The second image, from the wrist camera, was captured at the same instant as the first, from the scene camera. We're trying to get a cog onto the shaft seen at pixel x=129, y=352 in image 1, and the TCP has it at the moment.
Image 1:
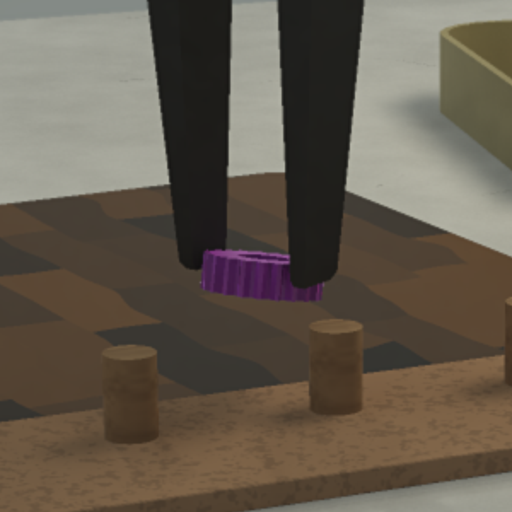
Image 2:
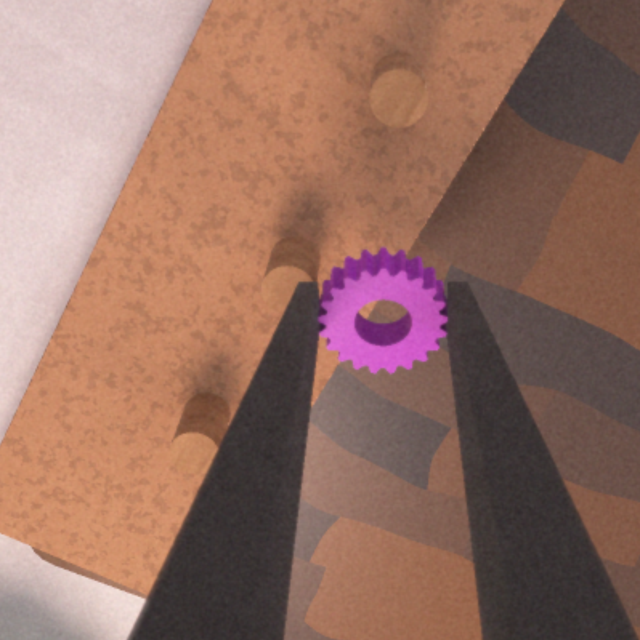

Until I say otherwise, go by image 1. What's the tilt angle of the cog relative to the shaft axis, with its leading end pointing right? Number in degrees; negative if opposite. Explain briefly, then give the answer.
Leading end at (261, 293)
10 mm back along its center line: (265, 247)
If it were straight, that would be at (260, 248)
The difference has a component of 5.1 px right
At about 4.68 px/mm, that's 5.1 / 4.68 = 1.1 mm
Its back end leans asin(1.1 / 10) = 6° that way, so its leading end points left
=> -6
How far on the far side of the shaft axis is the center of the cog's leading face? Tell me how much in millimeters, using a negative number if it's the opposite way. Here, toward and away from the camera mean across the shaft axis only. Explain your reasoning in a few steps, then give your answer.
Image 1: leading end at (261, 293), shaft at (129, 352)
Image 2: leading end at (382, 300), shaft at (398, 98)
Let g be the gap along the axis, d the offset away from image 1's camera, and s the offset to the right in image 1
s ≈ 27.9 mm
In image 1 it looks 12.0 mm out along the axis: 0.96 g + 0.27 d - 0.01 s = 12.0
In image 2 it looks 40.8 mm out along the axis: 0.21 g + 0.81 d + 0.54 s = 40.8
Solving: g = 4.2 mm, d = 30.7 mm
=> +30.7
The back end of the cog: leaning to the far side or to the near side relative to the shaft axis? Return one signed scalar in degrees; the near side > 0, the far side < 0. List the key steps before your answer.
If it were straight, the cog would be seen about 76° from end-on
It's seen about 84° from end-on
Its back end leans 84 - 76 = 8° to the far side, so its leading end points to the near side
=> -8
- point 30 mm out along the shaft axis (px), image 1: (125, 209)
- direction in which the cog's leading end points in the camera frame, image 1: [-0.09, 0.98, 0.17]
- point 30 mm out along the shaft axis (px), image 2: (401, 138)
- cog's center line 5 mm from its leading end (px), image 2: (383, 315)
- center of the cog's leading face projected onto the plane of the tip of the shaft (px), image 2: (382, 292)
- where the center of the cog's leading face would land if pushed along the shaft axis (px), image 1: (261, 312)
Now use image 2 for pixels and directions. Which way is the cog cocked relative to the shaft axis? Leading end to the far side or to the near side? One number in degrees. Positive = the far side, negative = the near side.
-11
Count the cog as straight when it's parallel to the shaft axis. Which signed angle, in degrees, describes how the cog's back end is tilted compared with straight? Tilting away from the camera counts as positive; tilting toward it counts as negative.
+11°
